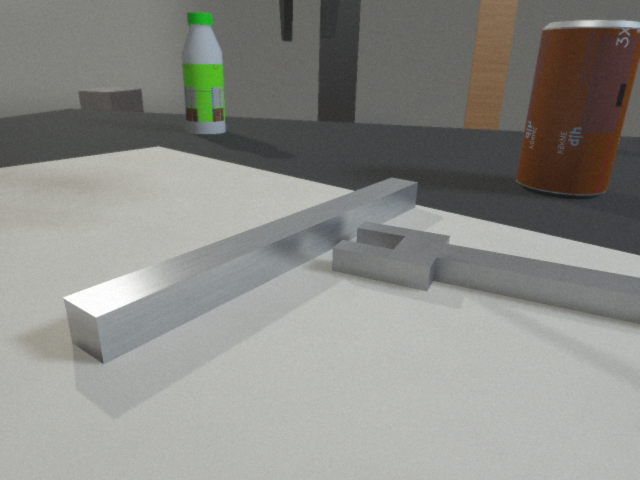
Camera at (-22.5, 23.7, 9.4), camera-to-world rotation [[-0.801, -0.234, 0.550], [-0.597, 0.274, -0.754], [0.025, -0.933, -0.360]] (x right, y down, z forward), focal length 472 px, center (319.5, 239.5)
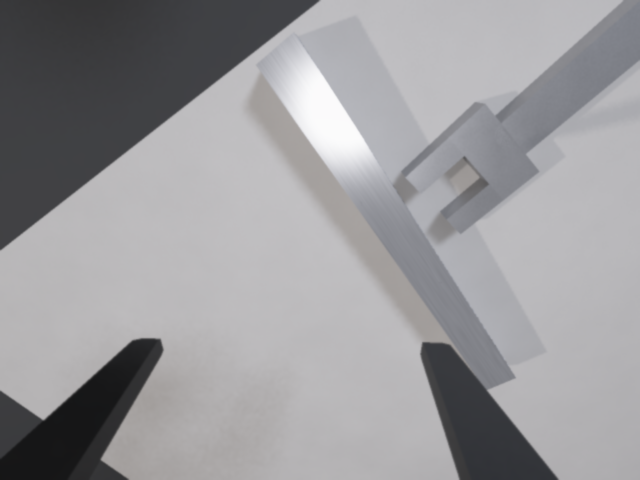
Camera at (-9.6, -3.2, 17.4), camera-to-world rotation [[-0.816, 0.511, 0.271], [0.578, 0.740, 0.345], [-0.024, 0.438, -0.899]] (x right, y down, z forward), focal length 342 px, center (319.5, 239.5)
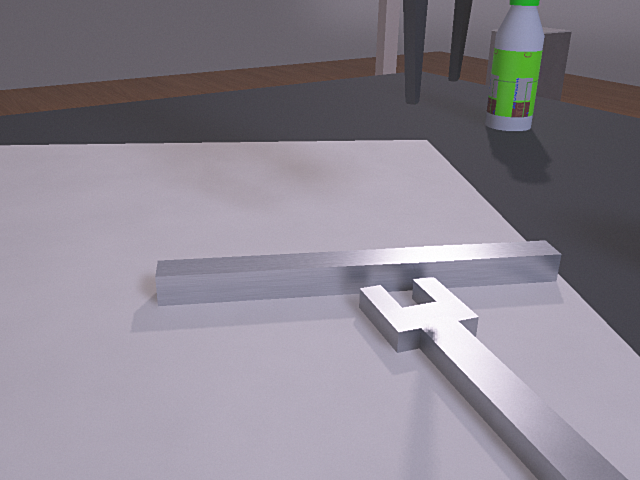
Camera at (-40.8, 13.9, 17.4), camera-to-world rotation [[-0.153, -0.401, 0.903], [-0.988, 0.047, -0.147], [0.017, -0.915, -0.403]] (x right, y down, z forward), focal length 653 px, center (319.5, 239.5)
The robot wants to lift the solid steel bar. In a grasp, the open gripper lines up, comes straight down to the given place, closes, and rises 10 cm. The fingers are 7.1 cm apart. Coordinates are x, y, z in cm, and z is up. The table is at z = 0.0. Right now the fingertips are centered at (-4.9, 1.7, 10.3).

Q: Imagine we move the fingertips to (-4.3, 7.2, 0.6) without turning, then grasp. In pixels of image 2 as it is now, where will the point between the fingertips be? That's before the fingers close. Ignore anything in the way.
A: (355, 292)

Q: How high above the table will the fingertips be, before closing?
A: 0.6 cm

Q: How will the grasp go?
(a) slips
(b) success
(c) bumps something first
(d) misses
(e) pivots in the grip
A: c
